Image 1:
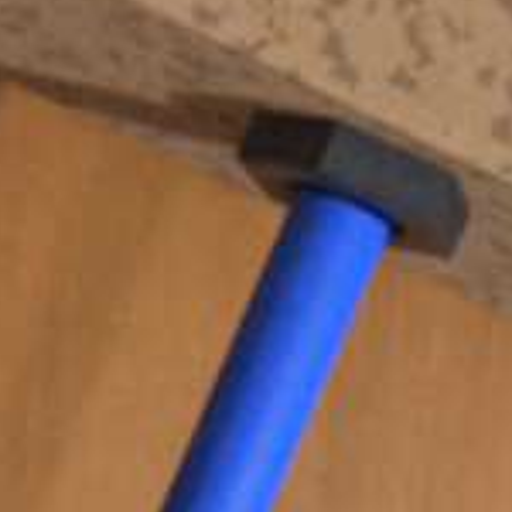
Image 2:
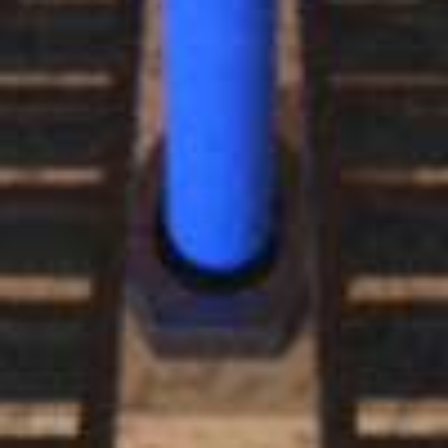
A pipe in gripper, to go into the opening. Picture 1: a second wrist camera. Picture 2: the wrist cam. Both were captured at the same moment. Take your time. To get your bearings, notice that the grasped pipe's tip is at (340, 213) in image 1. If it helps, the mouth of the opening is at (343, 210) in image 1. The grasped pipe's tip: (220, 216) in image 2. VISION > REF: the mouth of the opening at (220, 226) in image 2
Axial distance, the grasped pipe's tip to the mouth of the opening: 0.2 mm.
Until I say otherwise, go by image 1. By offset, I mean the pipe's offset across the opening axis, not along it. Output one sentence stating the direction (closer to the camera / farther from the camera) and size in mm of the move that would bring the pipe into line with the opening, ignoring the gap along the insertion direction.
Move it 1.0 mm closer to the camera.
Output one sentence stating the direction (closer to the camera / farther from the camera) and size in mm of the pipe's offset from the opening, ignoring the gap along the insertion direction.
The pipe is 1.0 mm farther from the camera.
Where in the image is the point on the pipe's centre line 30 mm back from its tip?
(231, 467)
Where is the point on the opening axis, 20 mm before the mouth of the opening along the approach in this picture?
(270, 381)
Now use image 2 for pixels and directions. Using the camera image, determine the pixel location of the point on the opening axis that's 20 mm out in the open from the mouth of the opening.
(221, 121)
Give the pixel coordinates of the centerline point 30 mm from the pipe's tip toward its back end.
(221, 54)
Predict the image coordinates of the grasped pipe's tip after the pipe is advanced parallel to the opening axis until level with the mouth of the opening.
(220, 217)
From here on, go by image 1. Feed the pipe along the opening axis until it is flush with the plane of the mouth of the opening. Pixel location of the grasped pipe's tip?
(341, 211)
